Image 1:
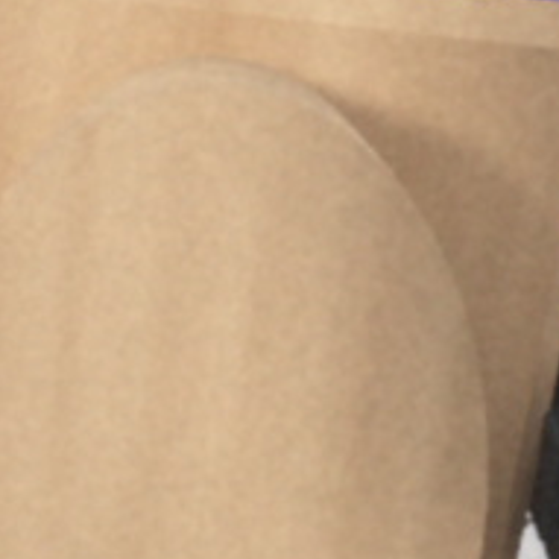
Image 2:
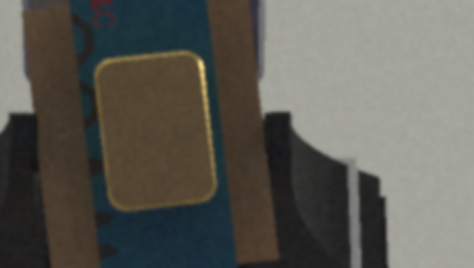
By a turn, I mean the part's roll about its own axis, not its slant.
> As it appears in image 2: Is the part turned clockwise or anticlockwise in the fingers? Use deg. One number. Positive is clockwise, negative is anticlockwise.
-6

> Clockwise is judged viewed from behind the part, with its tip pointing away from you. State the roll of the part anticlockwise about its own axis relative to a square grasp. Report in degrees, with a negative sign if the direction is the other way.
-6

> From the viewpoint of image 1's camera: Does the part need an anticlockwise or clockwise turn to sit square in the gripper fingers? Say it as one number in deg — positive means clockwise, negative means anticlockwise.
-6

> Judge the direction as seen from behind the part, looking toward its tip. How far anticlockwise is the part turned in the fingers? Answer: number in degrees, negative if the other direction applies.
-6
